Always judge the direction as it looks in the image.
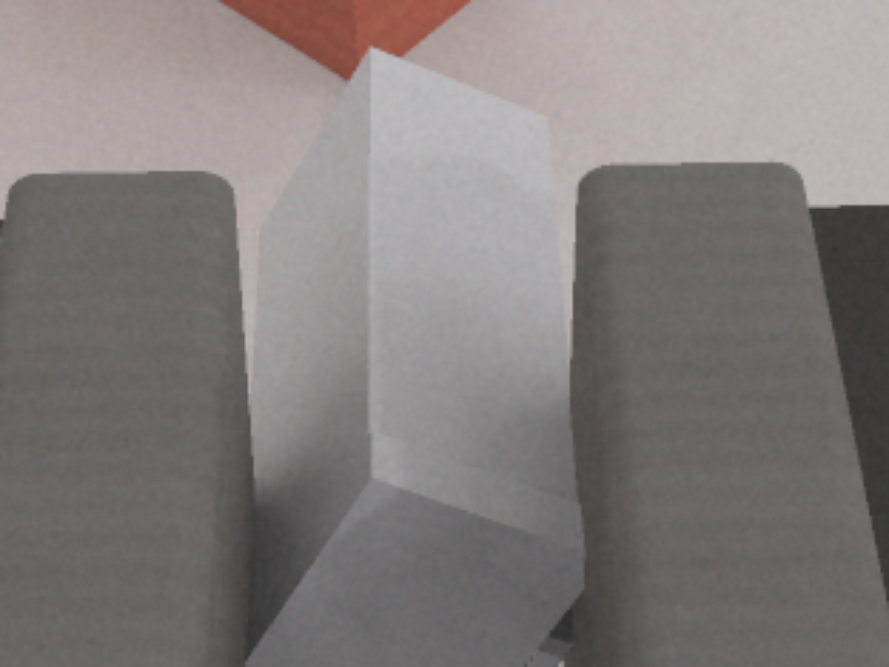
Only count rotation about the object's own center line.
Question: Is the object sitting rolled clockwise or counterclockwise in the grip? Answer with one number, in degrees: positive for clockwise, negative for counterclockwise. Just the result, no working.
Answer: 27
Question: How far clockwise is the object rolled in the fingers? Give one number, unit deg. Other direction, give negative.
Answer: 27
